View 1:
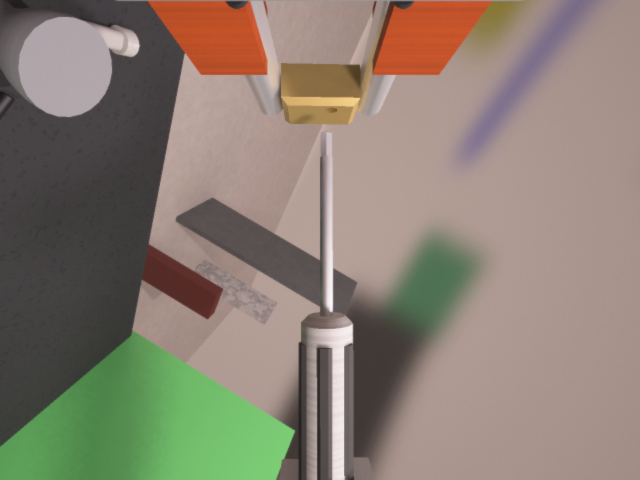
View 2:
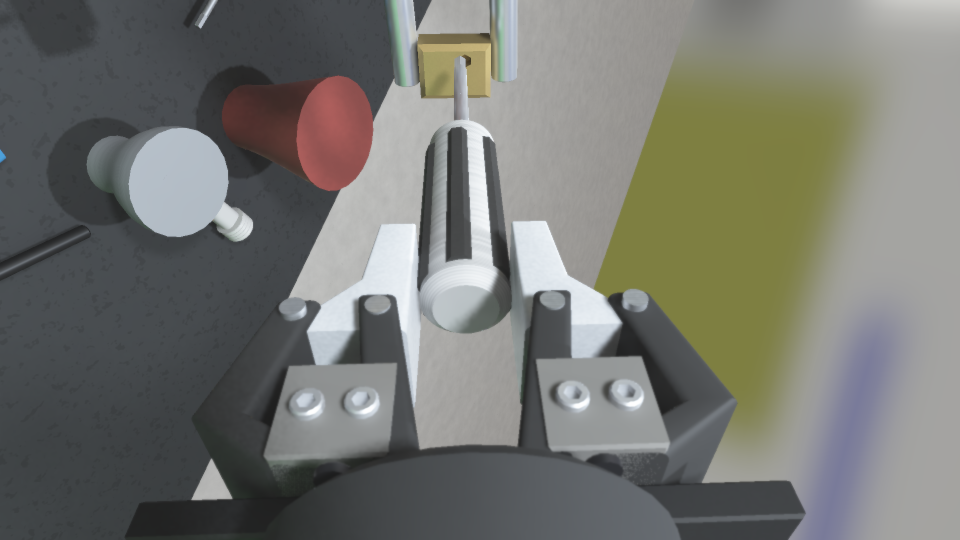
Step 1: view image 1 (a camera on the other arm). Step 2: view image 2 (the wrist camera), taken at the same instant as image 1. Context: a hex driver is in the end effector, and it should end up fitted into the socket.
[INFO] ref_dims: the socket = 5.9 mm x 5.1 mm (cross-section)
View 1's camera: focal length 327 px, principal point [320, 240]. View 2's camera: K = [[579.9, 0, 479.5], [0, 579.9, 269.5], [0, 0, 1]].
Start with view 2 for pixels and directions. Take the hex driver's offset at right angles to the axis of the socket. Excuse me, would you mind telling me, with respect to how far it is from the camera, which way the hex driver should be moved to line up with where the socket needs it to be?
Farther from the camera
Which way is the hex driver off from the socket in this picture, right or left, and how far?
Left, 2.2 mm
